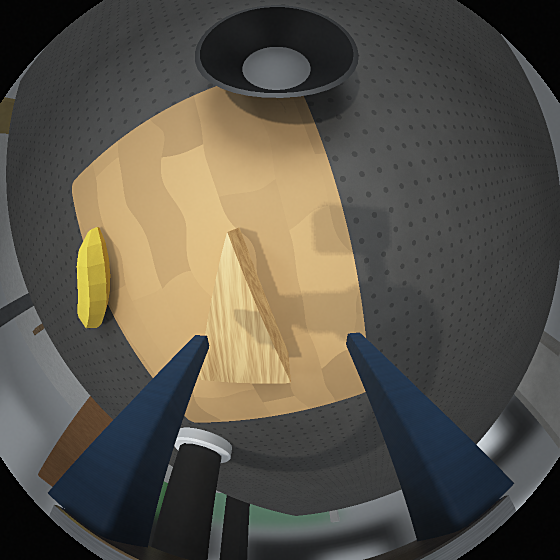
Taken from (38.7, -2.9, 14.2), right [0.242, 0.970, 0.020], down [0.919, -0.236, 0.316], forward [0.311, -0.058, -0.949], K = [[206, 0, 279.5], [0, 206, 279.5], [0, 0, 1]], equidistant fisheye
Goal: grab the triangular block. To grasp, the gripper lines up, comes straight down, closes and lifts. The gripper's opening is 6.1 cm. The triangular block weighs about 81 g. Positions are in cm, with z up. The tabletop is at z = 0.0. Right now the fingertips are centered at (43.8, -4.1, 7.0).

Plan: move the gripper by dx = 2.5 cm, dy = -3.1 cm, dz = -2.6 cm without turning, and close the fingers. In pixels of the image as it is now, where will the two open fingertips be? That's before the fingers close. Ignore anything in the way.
(192, 355) and (288, 358)

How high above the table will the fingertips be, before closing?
4.4 cm

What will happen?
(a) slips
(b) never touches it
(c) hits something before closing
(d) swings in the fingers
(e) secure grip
b
